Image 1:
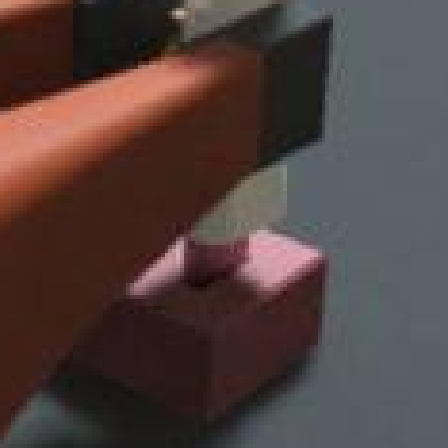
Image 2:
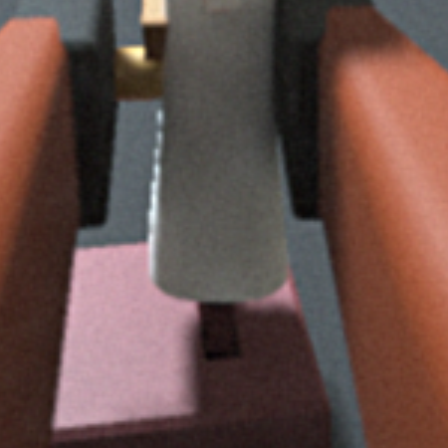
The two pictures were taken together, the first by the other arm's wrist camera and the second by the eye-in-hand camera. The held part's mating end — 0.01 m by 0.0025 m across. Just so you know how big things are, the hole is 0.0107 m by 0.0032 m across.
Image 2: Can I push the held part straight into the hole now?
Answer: Not yet. Twist the held part 5.3° counterclockwise, as seen from its rear end. Then guide it straight in.
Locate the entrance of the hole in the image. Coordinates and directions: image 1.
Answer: x=215, y=269
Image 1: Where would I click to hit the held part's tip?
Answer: x=214, y=268
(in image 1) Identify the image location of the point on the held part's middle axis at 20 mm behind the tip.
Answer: x=226, y=131
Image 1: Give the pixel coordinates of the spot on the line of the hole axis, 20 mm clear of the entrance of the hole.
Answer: x=223, y=130
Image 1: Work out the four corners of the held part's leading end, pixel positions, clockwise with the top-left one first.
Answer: x=183, y=277, x=232, y=252, x=245, y=259, x=196, y=285
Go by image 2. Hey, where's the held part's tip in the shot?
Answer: x=217, y=317
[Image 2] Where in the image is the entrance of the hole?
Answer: x=216, y=317
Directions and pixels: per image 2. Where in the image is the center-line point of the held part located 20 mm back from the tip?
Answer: x=217, y=141
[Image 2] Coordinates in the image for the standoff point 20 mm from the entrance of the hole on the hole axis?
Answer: x=211, y=142
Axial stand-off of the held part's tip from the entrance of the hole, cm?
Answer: 0.02 cm
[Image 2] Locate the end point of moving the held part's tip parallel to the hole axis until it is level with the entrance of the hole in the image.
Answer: x=217, y=319
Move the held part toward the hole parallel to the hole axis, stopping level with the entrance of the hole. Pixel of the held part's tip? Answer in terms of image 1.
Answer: x=214, y=270
